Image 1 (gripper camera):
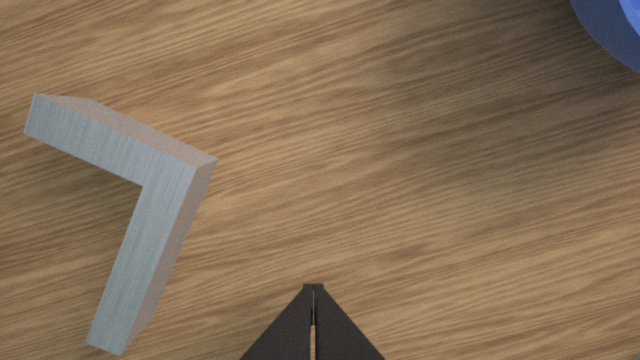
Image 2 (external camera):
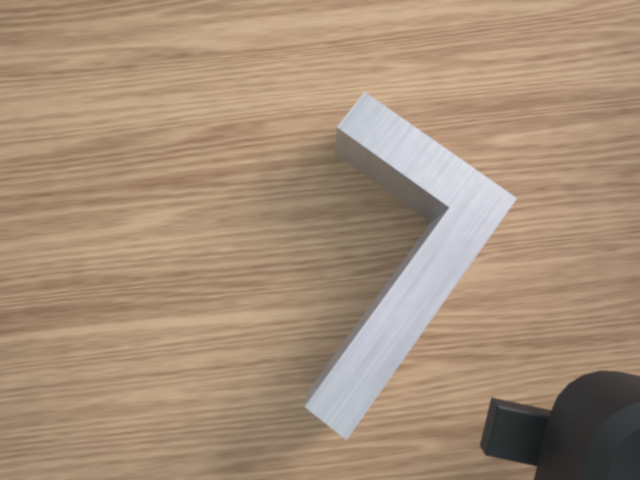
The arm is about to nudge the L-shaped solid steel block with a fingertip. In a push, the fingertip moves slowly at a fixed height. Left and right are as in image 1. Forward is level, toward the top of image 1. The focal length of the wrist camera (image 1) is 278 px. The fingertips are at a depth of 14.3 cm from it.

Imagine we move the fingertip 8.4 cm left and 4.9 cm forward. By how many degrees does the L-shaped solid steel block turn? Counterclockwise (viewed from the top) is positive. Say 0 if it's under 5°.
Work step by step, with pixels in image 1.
The push goes from (313, 292) to (136, 202).
In image 1, it goes mostly left.
The center of mass is at (142, 213). Projected to the push's height, it's at (134, 218).
The push's line passes above the center of mass.
Pushing left, above the center of mass, turns it counterclockwise.
Answer: 19
